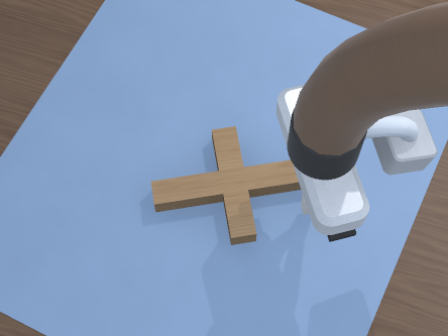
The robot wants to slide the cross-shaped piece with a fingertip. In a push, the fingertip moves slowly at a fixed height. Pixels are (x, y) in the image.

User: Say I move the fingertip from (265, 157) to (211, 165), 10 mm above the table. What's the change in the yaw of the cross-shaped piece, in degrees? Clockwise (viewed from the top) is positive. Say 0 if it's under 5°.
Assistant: -26
